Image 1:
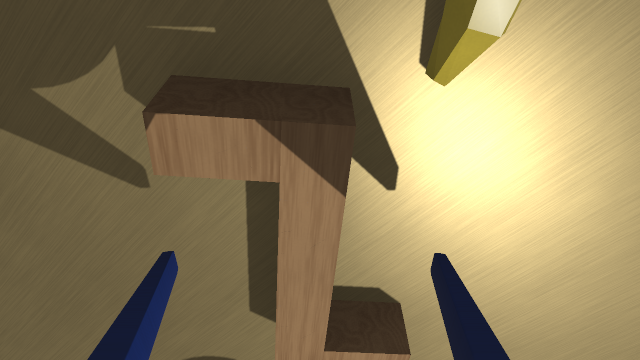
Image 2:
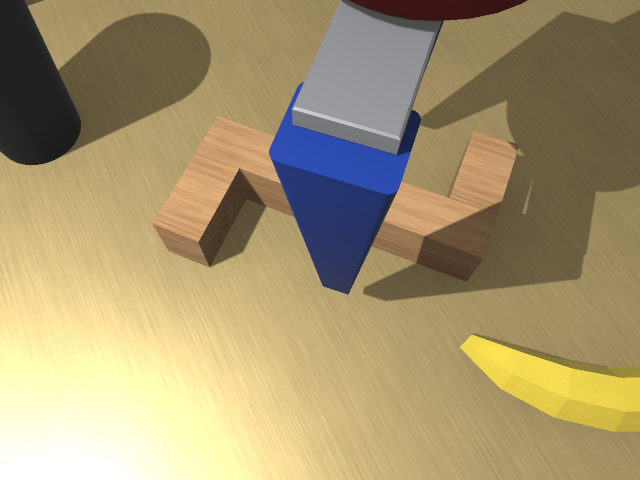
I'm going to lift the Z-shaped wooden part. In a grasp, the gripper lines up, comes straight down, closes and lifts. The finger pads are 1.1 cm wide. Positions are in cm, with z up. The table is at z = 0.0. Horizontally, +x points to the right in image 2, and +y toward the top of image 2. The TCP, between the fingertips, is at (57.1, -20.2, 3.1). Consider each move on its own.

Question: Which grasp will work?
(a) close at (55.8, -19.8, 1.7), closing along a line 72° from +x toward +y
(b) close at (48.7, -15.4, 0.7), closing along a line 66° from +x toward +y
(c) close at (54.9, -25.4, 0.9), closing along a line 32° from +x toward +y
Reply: (a)

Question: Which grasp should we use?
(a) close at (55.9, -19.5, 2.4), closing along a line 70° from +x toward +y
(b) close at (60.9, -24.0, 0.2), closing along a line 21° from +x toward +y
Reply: (a)

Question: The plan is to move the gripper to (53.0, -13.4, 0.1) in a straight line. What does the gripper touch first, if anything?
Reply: The Z-shaped wooden part

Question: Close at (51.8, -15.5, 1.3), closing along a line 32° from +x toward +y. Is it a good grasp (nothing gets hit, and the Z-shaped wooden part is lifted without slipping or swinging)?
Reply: No.

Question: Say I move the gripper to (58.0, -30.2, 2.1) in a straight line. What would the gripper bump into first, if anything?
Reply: The Z-shaped wooden part

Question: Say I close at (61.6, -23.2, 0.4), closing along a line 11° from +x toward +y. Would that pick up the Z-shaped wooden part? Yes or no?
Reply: No

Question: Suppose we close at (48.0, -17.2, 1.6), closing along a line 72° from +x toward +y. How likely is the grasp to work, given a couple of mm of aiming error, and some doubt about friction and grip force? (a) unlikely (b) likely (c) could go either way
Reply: a

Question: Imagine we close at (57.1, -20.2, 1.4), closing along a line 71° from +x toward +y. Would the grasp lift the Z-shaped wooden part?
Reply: Yes
